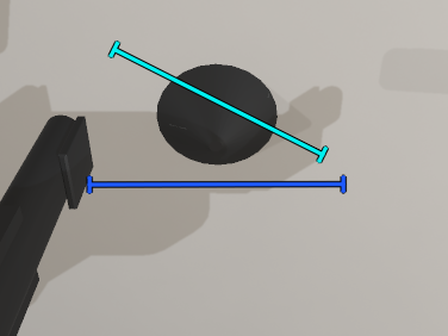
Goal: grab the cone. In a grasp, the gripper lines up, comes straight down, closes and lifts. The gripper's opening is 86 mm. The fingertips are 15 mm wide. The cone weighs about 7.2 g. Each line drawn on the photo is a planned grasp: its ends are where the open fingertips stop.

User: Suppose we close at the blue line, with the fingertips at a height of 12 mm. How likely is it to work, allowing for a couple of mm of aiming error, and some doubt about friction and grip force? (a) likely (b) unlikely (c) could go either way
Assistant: b
